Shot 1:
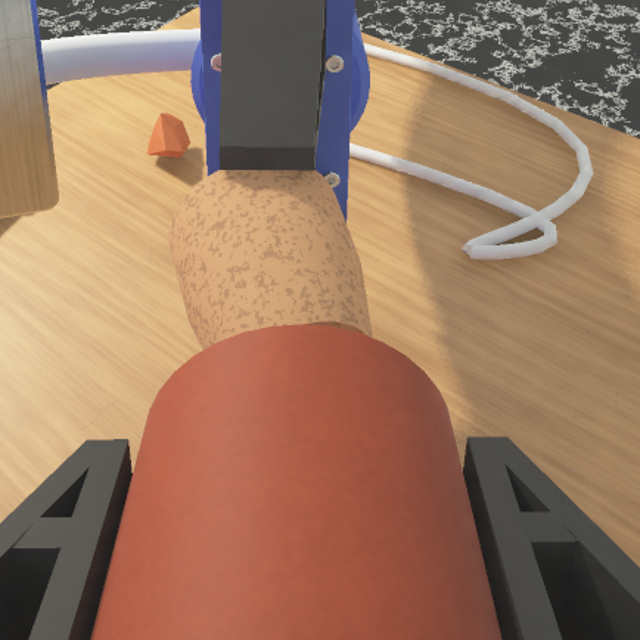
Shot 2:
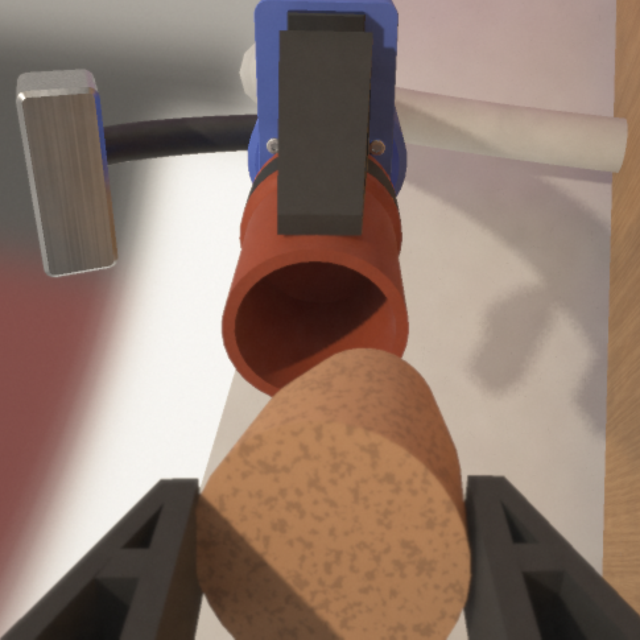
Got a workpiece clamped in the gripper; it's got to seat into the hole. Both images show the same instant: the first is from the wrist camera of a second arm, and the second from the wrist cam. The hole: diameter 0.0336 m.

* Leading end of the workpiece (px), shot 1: x=303, y=375
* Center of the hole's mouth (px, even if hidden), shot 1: x=299, y=449
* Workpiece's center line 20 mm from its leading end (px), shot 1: x=274, y=286
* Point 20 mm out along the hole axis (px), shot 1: x=300, y=342
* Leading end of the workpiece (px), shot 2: x=367, y=416
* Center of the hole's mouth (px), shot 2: x=315, y=331
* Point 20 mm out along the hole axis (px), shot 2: x=311, y=398
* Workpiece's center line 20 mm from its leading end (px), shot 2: x=349, y=480
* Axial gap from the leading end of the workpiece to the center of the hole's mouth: 24 mm
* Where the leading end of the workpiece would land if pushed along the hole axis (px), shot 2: x=363, y=333
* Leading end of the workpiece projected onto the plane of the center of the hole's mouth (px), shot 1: x=302, y=505
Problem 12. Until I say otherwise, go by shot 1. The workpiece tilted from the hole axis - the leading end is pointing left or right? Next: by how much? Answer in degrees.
15° right
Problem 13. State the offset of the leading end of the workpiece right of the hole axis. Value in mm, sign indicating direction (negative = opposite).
1
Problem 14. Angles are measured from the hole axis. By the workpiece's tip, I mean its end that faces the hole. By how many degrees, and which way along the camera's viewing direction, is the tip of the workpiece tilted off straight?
11° away from the camera
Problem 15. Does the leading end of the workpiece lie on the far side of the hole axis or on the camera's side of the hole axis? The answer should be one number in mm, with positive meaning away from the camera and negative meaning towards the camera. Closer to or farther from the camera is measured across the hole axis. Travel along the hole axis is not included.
10
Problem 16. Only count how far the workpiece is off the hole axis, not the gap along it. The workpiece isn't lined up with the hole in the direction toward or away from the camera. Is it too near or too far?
Too far
